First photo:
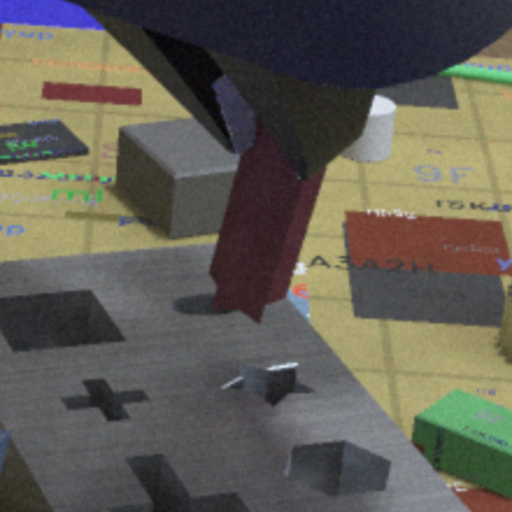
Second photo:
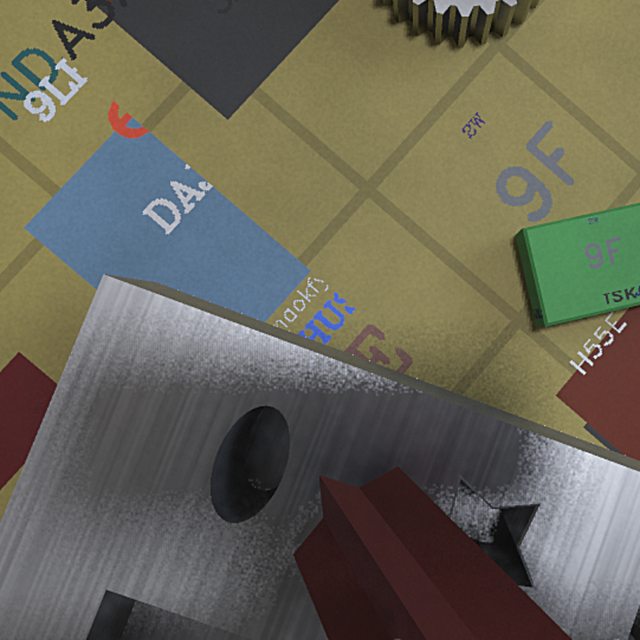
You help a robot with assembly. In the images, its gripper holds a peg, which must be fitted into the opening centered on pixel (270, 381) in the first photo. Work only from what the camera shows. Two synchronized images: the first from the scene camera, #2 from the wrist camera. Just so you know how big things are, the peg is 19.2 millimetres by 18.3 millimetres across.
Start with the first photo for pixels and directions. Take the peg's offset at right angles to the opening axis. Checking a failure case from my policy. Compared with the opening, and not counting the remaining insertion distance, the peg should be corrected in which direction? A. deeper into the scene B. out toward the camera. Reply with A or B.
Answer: B
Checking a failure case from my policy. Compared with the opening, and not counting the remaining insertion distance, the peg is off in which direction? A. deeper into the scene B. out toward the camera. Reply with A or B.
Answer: A
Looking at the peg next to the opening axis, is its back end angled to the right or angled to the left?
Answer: Right
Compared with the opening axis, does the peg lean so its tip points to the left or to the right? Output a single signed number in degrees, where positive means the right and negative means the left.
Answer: -8
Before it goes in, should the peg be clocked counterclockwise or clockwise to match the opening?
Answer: clockwise
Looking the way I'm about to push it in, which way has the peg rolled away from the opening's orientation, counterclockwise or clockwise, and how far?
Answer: Counterclockwise, 21°.
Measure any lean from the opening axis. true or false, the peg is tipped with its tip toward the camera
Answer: false
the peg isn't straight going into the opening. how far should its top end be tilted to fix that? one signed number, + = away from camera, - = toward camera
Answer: +18°
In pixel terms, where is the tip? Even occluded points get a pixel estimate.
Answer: (243, 294)
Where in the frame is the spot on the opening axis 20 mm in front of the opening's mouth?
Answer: (278, 303)
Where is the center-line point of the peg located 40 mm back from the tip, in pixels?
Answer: (281, 166)
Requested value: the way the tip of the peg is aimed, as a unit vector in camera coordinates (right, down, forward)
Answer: [-0.17, 0.60, 0.78]
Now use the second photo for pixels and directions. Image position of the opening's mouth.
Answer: (479, 546)
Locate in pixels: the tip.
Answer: (358, 524)
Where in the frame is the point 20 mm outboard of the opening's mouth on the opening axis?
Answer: (490, 587)
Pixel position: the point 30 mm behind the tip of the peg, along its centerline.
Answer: (423, 619)
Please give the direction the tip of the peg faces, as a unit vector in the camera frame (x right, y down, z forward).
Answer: [-0.39, -0.07, 0.92]
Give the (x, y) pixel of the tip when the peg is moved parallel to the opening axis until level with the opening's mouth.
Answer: (364, 504)
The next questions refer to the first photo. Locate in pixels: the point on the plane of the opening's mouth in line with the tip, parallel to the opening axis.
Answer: (239, 341)
